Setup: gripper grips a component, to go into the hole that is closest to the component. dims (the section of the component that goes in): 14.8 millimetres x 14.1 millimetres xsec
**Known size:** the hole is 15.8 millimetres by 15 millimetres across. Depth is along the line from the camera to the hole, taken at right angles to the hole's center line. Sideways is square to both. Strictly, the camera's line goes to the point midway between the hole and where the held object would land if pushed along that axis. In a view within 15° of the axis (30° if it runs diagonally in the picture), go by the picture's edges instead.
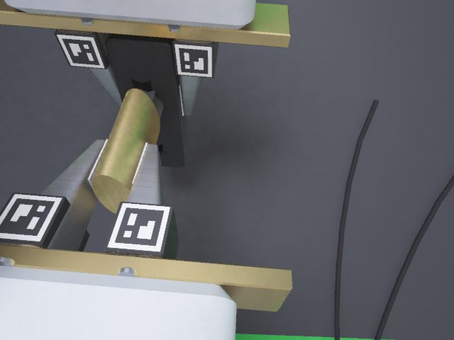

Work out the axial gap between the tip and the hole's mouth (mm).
0.9
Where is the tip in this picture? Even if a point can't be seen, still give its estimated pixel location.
[149, 97]
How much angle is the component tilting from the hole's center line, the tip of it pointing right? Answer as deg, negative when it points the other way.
-1
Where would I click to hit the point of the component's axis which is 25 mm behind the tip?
[136, 135]
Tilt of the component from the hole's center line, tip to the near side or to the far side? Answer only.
Near side
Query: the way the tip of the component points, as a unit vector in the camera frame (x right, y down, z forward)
[0.08, -0.83, 0.56]
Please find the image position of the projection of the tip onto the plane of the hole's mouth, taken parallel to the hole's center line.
[149, 96]
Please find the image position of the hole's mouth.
[143, 90]
